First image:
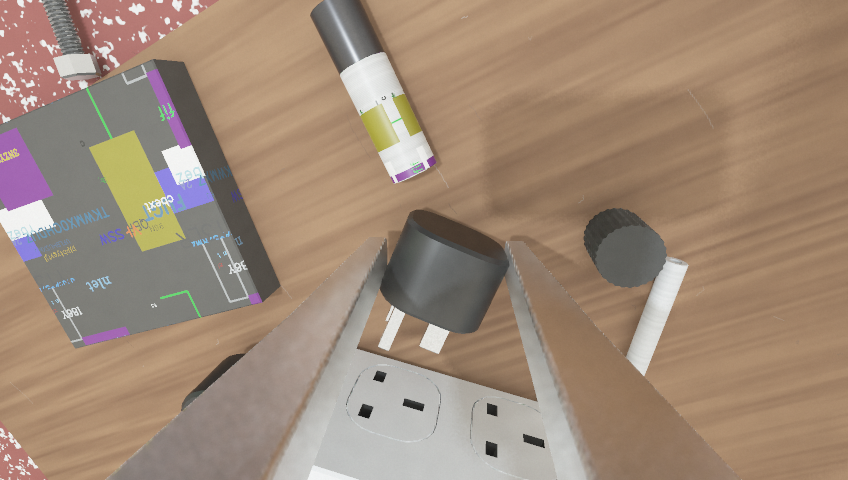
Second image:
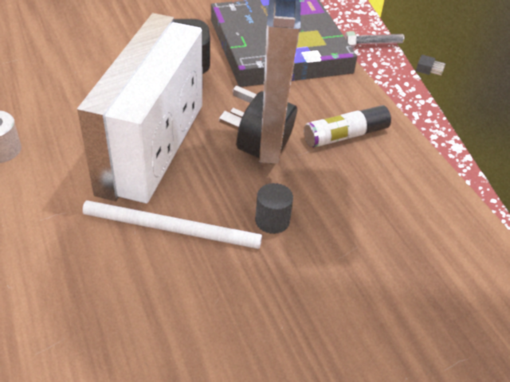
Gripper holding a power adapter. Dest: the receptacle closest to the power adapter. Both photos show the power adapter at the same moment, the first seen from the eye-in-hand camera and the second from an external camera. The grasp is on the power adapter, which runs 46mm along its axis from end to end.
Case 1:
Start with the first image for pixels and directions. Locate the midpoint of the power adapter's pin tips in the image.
[410, 341]
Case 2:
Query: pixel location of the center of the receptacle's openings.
[395, 399]
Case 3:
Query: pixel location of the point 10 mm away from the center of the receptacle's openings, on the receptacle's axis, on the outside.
[400, 379]
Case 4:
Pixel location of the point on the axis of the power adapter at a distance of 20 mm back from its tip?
[431, 296]
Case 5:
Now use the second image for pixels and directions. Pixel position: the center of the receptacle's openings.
[188, 101]
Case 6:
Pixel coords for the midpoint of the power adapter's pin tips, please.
[226, 109]
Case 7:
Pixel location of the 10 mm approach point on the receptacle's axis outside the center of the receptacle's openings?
[201, 104]
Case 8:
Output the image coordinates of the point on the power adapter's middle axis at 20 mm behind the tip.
[251, 120]
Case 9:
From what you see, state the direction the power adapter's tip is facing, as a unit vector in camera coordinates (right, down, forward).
[-0.89, -0.41, 0.17]
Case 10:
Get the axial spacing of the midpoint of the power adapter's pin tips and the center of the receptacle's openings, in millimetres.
28.2 mm
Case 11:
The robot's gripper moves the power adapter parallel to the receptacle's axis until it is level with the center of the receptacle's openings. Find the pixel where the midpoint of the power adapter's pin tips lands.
[188, 101]
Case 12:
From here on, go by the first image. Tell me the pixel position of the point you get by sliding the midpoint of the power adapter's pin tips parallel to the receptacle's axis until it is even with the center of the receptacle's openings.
[395, 399]
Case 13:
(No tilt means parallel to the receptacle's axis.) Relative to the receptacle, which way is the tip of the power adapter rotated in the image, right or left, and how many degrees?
Left, 9 degrees
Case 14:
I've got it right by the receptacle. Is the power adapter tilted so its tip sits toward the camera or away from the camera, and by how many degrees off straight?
Tip toward the camera, 6°
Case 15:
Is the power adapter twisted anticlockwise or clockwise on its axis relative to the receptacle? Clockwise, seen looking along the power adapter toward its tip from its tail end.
Anticlockwise
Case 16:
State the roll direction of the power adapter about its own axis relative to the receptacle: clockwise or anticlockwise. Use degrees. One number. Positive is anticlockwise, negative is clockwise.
5
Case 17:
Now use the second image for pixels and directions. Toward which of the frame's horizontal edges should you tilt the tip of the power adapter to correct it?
Toward the bottom edge
